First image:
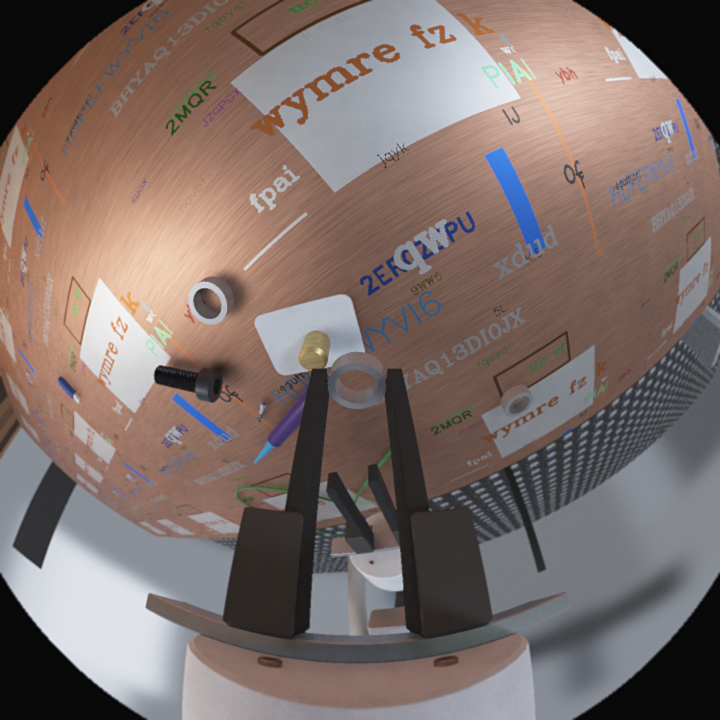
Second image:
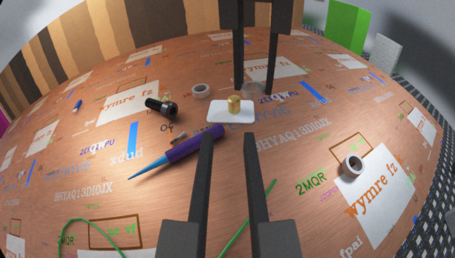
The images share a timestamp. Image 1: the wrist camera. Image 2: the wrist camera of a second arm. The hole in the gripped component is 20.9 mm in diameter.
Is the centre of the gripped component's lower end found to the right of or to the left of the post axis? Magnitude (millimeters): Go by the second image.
24.3 mm right
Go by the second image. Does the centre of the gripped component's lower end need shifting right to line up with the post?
no
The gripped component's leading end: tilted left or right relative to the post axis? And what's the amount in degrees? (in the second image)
3° right
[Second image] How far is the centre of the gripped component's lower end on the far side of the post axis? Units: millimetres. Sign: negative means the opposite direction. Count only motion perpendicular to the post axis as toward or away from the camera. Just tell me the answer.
-6.2
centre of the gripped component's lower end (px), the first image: [357, 375]
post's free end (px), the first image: [312, 361]
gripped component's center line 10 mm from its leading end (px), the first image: [356, 387]
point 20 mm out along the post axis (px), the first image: [306, 384]
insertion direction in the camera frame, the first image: [-0.01, -0.57, 0.82]
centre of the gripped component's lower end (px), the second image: [253, 93]
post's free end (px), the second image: [234, 97]
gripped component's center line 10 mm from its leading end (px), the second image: [253, 86]
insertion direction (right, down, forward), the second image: [0.04, 0.69, 0.72]
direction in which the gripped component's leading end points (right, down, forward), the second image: [0.08, 0.72, 0.68]
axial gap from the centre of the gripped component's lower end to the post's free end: 11.2 mm
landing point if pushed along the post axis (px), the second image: [253, 101]
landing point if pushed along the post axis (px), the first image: [357, 362]
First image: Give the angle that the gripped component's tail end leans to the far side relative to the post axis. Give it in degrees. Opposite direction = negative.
-1
